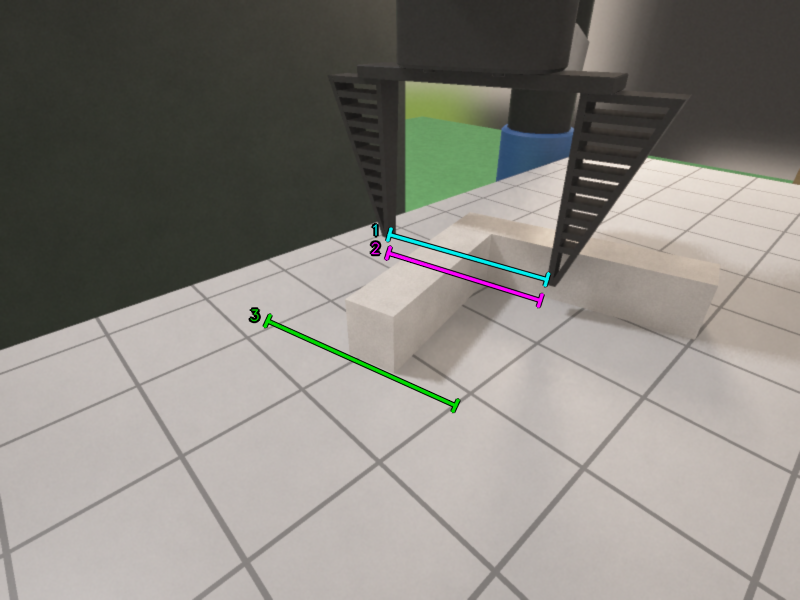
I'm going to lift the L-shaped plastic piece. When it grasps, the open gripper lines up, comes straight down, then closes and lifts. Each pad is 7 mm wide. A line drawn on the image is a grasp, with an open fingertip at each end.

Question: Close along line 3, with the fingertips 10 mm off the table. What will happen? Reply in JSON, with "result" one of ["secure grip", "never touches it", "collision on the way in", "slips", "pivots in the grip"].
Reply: {"result": "never touches it"}

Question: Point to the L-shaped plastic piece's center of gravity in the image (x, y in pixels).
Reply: (510, 276)
